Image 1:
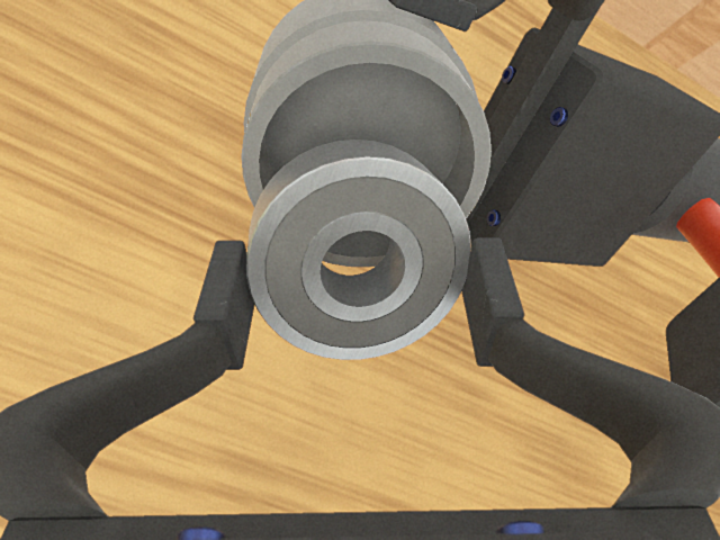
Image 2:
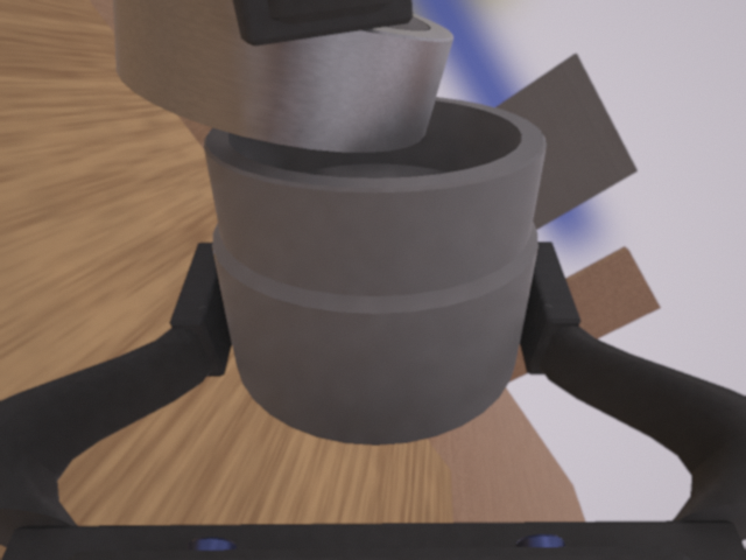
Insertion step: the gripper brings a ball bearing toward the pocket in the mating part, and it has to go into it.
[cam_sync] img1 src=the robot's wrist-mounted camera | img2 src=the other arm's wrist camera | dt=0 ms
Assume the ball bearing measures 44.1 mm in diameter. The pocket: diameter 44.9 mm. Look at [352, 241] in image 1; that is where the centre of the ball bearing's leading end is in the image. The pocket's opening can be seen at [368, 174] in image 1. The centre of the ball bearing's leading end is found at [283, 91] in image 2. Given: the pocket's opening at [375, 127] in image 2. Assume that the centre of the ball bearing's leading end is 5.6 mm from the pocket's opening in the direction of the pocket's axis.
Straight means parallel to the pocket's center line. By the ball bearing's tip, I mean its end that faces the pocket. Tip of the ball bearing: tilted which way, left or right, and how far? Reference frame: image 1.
7° to the left

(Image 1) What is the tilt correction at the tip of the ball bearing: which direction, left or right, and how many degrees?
Right, 7°

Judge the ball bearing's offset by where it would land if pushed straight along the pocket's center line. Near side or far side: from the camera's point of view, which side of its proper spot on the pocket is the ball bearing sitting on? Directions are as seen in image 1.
Far side

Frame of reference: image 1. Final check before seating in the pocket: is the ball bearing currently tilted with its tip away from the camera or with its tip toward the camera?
It is tilted with its tip 12° away from the camera.

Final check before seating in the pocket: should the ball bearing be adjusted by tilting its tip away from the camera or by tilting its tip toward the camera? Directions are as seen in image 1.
It should be adjusted by tilting its tip 12° toward the camera.
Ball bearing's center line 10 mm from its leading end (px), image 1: [360, 262]
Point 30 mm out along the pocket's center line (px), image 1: [380, 267]
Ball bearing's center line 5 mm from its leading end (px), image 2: [288, 56]
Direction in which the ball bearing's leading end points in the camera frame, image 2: [-0.24, 0.81, 0.54]
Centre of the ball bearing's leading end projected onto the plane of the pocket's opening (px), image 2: [287, 129]
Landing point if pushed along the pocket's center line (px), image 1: [351, 226]

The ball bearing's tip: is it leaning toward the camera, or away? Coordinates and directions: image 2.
away

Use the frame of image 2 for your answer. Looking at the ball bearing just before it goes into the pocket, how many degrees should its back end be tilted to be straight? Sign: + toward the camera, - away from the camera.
-3°
